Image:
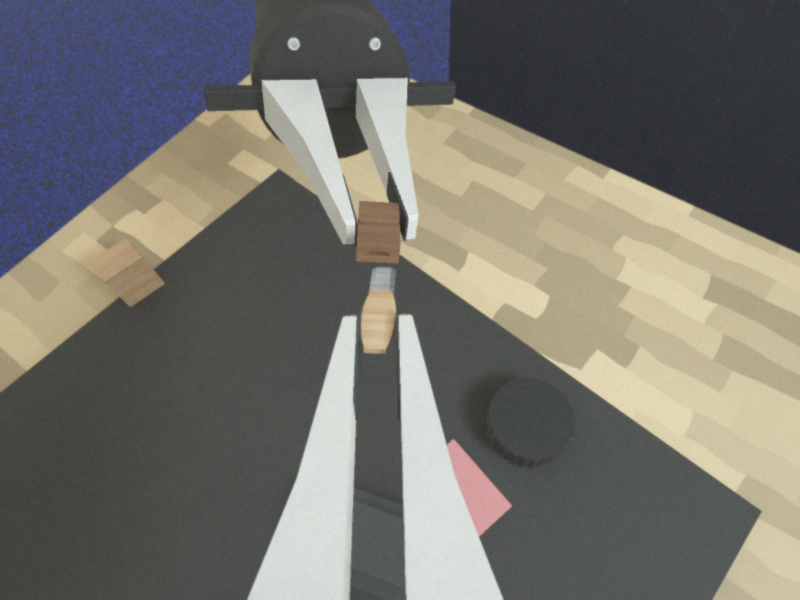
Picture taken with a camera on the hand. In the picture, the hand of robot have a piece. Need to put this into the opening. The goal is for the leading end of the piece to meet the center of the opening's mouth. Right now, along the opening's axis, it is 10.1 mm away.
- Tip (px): (384, 268)
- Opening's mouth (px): (378, 253)
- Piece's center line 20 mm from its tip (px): (378, 318)
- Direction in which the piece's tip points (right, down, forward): [0.06, -0.72, 0.69]
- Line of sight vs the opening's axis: 41°
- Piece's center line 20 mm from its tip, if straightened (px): (384, 318)
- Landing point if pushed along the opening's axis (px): (384, 246)
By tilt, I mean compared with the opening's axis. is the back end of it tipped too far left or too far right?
left
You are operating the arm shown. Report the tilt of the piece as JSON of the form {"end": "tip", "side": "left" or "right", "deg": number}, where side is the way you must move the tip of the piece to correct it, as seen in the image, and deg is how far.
{"end": "tip", "side": "left", "deg": 4}
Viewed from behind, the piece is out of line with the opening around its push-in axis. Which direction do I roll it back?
Clockwise
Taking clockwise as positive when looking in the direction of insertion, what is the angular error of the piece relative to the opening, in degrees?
-5°
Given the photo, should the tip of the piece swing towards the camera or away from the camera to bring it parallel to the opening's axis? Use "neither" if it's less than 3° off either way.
neither
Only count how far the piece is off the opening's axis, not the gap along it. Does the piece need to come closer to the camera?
No.
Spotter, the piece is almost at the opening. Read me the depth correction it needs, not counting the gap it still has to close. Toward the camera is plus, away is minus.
-2.9 mm
